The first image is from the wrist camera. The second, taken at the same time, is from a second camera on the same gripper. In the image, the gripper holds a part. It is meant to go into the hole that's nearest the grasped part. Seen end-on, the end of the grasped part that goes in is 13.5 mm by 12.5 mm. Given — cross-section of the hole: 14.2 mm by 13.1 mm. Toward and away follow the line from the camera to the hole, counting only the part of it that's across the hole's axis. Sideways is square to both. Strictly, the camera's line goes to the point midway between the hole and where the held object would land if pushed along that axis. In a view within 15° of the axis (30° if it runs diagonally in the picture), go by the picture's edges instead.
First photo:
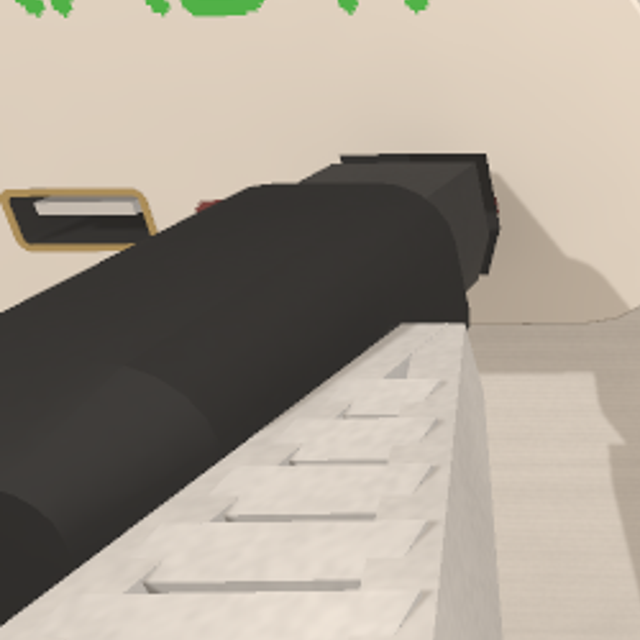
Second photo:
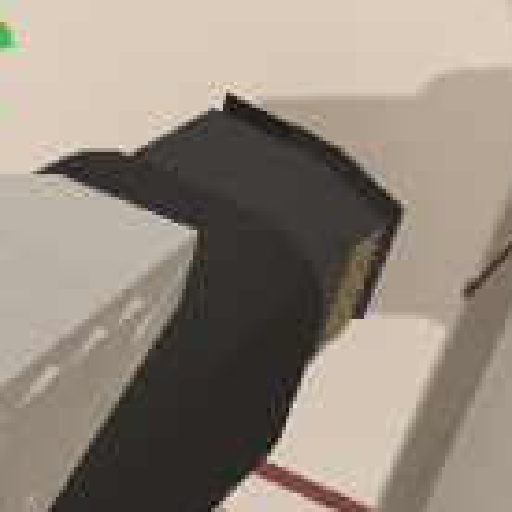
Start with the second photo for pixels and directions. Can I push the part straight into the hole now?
Yes. It's lined up and straight, so slide it straight in.
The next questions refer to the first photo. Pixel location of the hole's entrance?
(426, 216)
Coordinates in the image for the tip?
(418, 222)
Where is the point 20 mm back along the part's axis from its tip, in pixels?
(282, 325)
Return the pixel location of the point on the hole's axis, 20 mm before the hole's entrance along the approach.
(295, 316)
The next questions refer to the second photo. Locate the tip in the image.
(280, 231)
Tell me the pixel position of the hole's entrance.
(293, 222)
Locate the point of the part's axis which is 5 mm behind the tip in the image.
(234, 266)
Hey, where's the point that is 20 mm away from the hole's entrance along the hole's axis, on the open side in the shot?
(80, 381)
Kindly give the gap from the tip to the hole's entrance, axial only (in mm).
1.5
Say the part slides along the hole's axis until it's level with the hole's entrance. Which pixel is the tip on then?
(293, 221)
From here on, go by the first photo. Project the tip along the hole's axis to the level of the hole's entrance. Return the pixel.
(426, 216)
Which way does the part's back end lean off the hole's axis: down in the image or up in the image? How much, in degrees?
0.2° up
